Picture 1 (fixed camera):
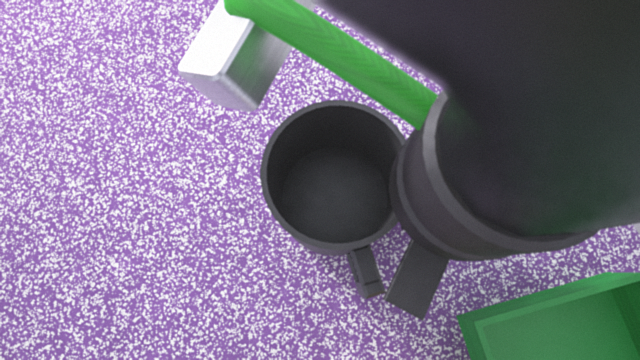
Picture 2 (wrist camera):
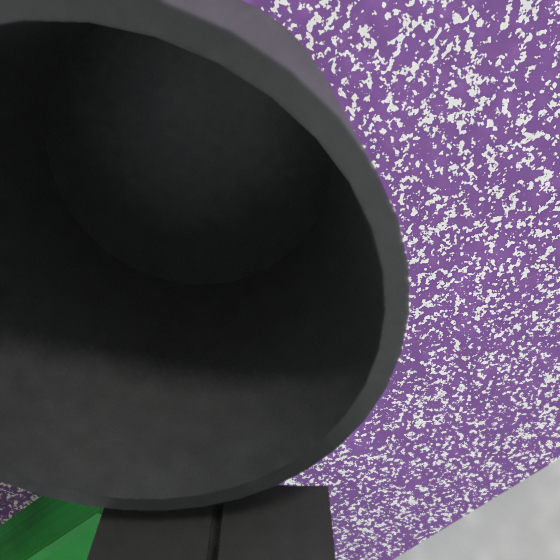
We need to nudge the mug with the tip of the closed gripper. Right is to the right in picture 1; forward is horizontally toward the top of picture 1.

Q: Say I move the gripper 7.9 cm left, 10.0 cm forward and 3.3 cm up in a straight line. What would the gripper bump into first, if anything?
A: The mug
